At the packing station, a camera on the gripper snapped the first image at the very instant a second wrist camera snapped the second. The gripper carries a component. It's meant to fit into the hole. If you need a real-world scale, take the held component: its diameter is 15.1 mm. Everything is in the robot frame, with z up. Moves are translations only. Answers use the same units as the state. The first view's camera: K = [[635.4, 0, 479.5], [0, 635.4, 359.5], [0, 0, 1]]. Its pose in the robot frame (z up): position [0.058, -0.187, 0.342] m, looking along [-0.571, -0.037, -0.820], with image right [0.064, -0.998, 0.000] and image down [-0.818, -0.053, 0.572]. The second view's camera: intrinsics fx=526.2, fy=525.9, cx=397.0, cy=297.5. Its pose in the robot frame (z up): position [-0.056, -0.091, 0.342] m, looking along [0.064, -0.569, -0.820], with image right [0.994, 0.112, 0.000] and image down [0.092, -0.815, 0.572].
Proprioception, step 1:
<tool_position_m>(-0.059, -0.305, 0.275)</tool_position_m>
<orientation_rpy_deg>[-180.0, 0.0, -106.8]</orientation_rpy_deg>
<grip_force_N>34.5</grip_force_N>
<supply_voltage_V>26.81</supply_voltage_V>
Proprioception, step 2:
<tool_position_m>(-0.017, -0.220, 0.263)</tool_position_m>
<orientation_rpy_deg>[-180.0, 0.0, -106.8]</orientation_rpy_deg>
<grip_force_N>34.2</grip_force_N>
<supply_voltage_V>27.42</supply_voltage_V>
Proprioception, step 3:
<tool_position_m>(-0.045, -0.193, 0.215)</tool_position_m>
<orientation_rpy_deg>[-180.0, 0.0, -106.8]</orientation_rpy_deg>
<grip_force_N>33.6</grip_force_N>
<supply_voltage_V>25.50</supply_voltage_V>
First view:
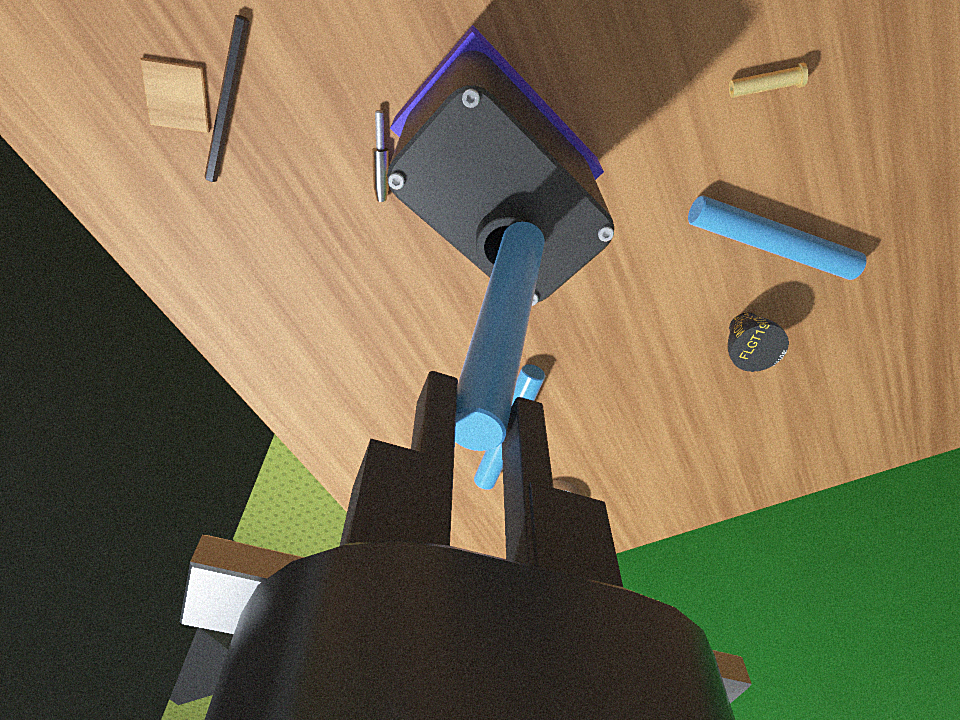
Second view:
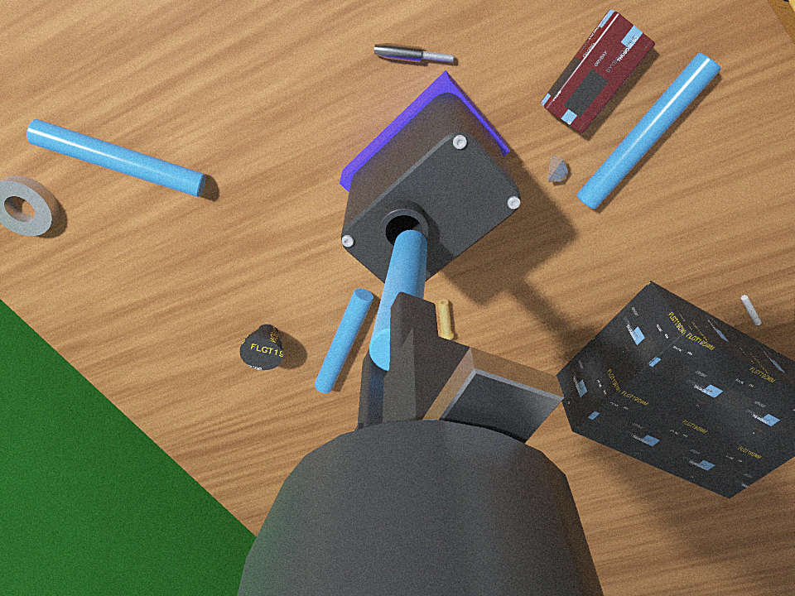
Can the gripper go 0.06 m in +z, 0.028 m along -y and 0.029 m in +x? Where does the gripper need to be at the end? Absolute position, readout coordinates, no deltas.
(-0.016, -0.221, 0.275)
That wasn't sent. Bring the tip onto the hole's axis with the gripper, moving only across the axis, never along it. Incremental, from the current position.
(-0.004, 0.006, 0.000)
